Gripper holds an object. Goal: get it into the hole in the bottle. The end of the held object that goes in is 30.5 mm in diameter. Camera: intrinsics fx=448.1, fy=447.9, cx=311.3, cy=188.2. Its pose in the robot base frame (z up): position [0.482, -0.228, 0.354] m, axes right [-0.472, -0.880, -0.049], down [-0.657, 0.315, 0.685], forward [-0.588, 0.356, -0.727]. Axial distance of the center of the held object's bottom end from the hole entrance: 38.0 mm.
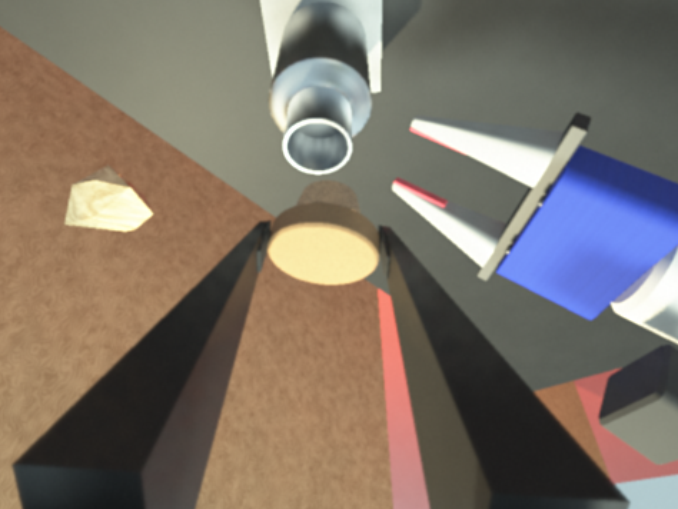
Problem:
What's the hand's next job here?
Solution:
Swing the object's tail end 4 degrees right and 6 degrees toward the camera, pivoting on its leading end. Move the object 6.6 mm left and 2.9 mm away from the camera. Then push it straight in.
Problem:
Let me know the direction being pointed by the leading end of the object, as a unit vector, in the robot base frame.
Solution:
[0.06, -0.11, -0.99]
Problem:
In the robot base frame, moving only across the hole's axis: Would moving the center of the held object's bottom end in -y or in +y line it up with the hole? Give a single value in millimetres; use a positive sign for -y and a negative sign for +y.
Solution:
-7.2
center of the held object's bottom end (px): [329, 198]
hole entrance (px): [317, 148]
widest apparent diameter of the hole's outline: 63 px
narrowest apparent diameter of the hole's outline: 50 px
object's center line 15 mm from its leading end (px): [325, 227]
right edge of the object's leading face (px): [357, 201]
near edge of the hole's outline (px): [318, 121]
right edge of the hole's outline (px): [348, 149]
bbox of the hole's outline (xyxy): [285, 122, 348, 171]
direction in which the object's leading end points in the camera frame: [0.12, -0.76, 0.64]
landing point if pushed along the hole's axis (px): [331, 143]
